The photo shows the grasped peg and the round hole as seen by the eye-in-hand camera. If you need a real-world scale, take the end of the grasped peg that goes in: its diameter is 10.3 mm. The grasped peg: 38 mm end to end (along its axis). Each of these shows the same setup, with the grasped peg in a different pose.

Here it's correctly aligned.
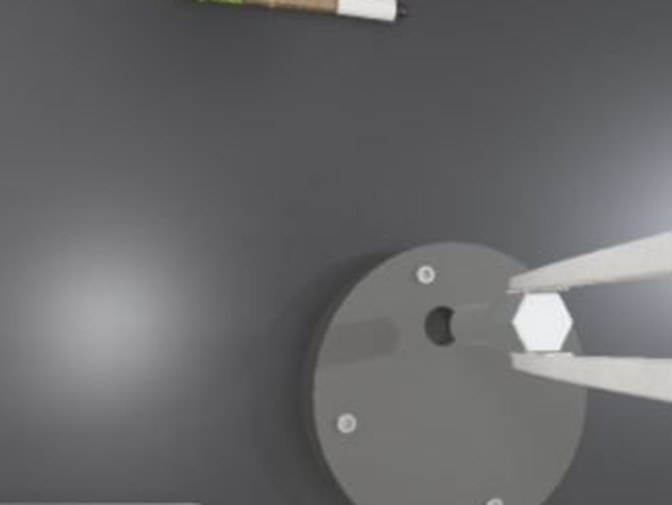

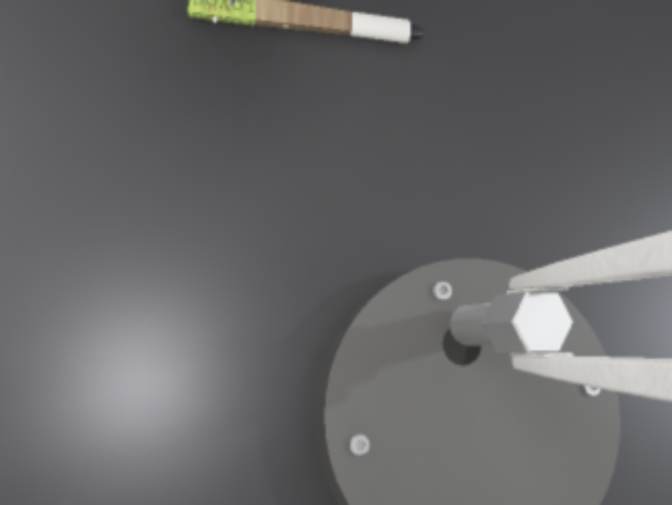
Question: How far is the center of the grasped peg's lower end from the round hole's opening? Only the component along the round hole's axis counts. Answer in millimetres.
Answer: 4.5 mm

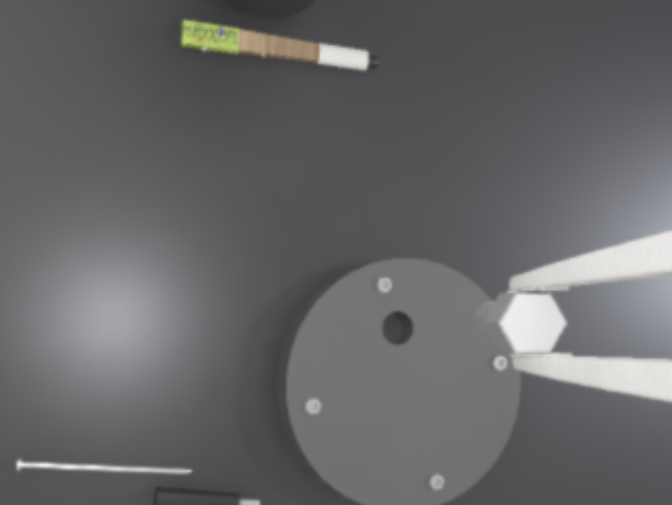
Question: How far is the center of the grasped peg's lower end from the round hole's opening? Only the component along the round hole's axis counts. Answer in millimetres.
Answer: 64.5 mm

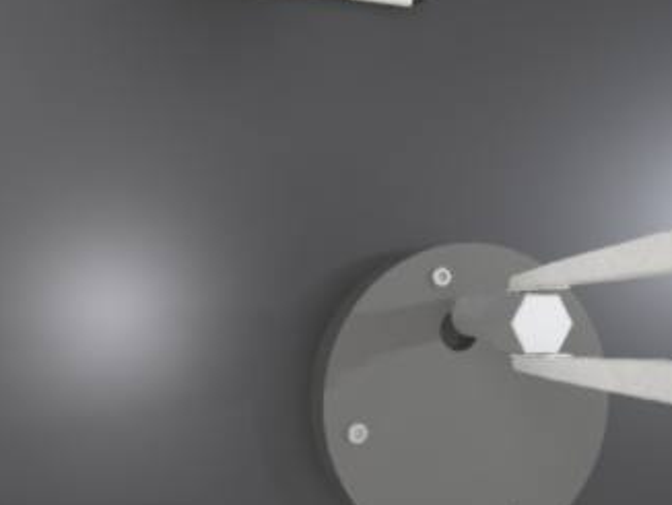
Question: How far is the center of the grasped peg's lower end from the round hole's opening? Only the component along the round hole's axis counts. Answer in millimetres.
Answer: 4.0 mm

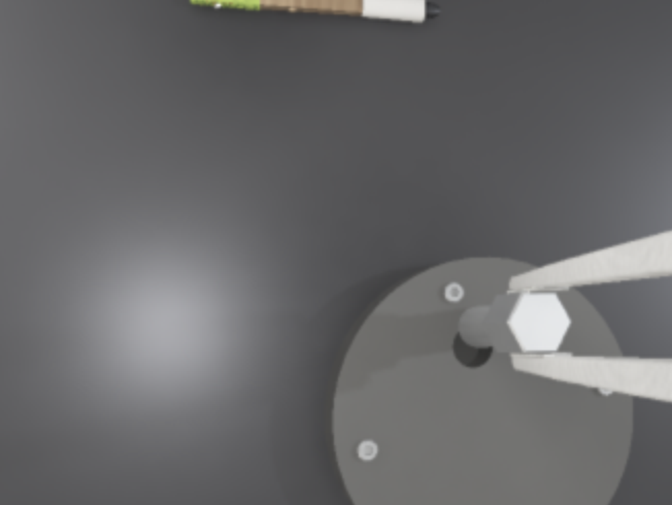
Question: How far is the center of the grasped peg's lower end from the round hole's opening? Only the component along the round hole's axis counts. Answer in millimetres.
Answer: 0.3 mm

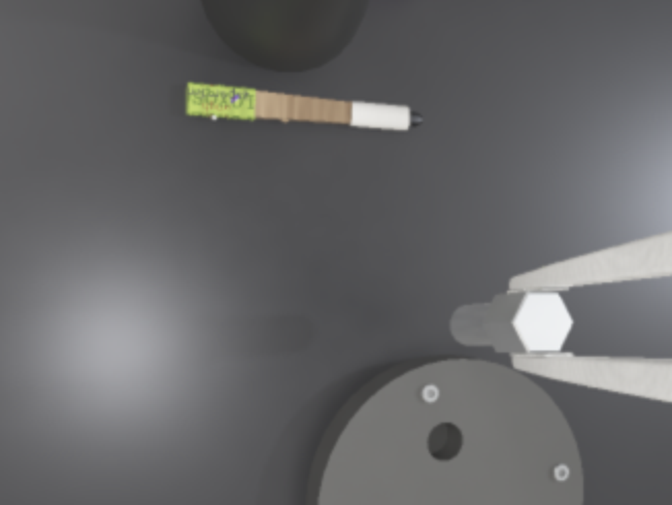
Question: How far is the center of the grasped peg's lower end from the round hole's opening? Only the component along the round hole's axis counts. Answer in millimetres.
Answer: 20.3 mm

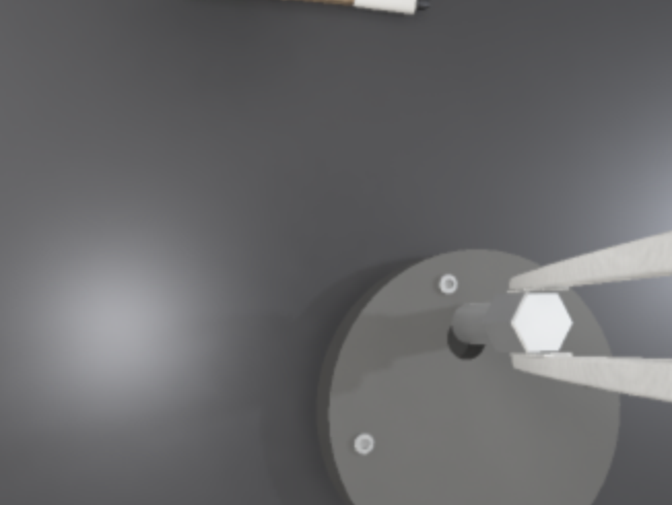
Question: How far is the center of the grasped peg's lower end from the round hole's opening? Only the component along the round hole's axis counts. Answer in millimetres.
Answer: 0.2 mm

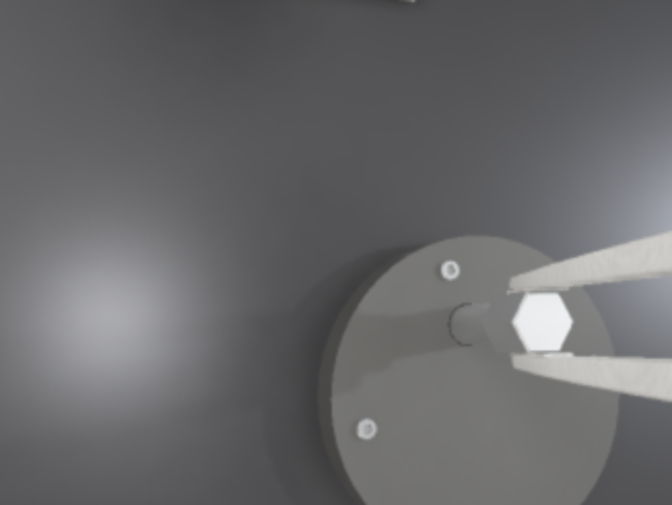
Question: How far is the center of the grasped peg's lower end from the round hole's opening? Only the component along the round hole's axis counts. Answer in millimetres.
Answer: 0.2 mm
